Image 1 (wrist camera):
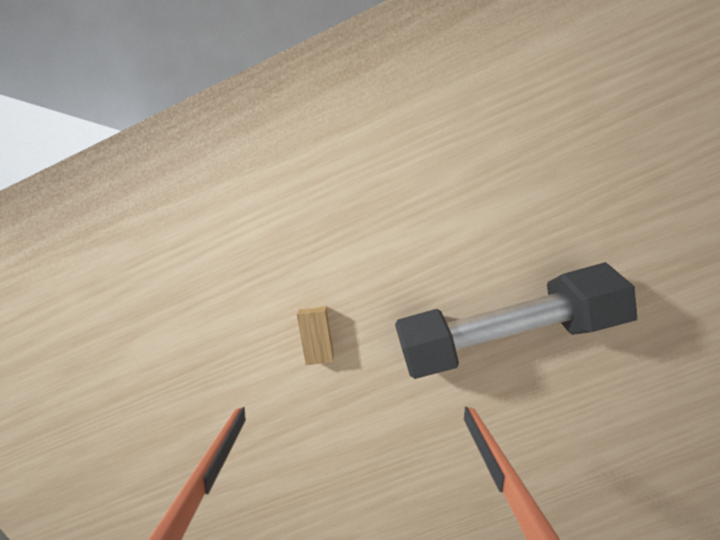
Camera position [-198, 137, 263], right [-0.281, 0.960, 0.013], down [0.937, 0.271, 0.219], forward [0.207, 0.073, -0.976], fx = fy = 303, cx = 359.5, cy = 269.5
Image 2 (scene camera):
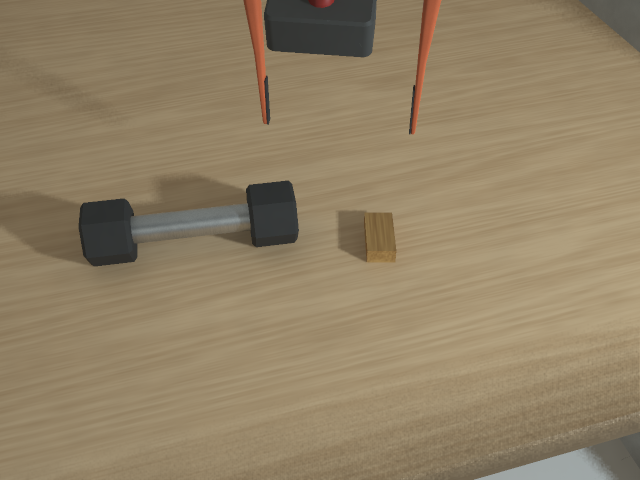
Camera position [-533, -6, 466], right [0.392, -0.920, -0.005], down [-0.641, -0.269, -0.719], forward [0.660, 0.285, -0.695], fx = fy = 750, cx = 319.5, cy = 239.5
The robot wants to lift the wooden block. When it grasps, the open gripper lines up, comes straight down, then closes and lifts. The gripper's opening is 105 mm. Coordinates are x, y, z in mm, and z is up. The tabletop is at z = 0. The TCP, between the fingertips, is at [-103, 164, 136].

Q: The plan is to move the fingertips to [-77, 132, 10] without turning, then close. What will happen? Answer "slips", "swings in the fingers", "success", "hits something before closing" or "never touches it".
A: success
